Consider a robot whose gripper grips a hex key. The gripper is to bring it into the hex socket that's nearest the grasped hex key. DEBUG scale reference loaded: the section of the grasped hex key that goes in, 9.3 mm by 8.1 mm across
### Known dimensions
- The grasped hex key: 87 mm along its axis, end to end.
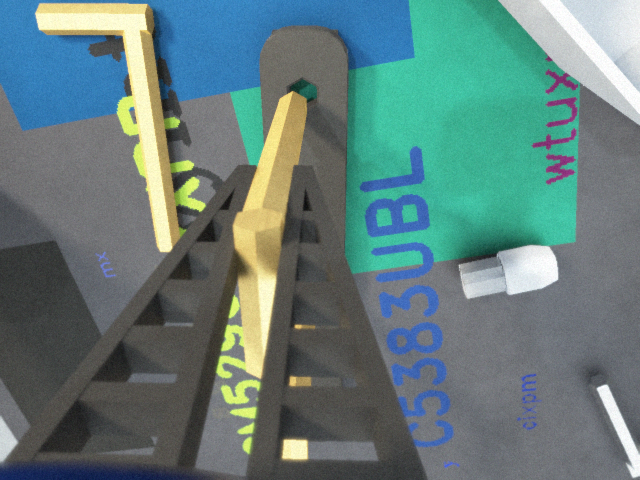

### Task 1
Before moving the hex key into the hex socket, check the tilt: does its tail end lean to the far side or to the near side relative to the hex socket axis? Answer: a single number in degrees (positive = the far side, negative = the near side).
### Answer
0
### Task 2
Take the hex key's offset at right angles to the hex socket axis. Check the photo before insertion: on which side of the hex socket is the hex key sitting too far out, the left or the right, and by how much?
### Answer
The left, 2 mm
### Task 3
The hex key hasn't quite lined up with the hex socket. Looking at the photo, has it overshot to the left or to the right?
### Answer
It has overshot to the left.
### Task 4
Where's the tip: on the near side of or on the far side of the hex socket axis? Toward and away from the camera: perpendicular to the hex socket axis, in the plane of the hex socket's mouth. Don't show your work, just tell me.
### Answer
far side
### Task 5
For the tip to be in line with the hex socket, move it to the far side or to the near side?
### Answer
near side
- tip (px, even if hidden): (293, 105)
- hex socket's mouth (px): (302, 95)
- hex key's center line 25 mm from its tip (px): (286, 133)
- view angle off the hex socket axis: 16°
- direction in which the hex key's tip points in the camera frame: [0.03, -0.49, 0.87]
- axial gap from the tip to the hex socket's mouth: 7 mm
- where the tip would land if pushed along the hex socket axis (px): (295, 98)
